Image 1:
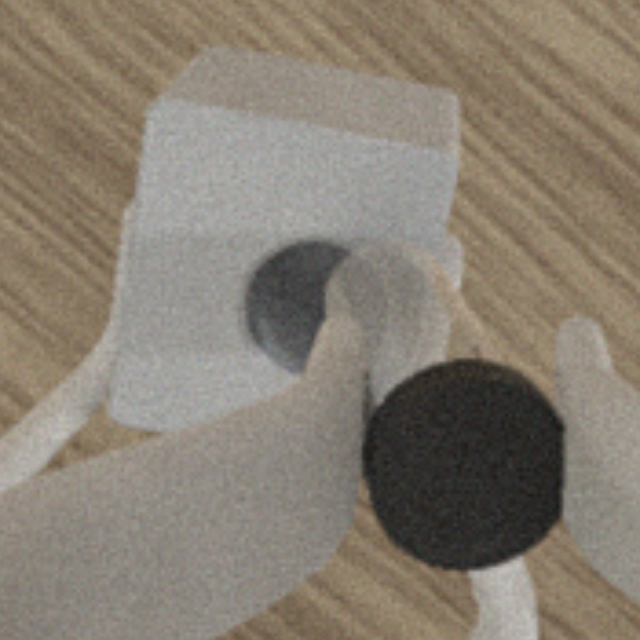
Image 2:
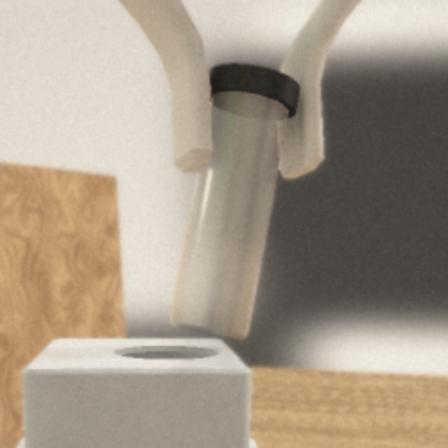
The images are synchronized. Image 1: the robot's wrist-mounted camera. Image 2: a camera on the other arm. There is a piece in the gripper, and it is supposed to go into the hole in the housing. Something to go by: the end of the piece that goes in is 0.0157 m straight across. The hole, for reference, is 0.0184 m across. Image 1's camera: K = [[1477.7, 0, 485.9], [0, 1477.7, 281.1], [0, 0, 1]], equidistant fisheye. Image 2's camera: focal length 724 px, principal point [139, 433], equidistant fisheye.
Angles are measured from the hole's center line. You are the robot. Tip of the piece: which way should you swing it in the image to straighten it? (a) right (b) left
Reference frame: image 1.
a
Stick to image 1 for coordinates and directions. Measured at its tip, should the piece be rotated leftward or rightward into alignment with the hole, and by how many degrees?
Rightward, 10°
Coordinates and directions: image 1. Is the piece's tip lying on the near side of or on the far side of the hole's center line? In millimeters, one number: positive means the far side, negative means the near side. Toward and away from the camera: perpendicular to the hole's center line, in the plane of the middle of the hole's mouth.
-5.1
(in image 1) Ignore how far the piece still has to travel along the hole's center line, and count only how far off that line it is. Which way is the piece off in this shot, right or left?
It's off to the right.
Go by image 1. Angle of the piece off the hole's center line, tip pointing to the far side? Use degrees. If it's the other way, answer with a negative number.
4
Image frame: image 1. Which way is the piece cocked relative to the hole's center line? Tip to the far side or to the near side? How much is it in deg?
4 deg to the far side
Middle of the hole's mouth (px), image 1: [316, 313]
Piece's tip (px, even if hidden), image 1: [387, 299]
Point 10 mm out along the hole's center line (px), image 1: [308, 342]
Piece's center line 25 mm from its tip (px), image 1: [421, 369]
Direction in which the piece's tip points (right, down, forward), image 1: [-0.21, -0.29, 0.93]
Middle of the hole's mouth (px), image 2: [166, 352]
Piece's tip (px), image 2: [207, 332]
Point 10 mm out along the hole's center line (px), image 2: [166, 300]
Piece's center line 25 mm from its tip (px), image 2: [230, 210]
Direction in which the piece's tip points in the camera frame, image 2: [-0.18, 0.97, 0.17]
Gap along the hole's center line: 3.3 mm
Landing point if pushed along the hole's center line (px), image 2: [207, 349]
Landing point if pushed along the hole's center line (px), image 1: [388, 290]
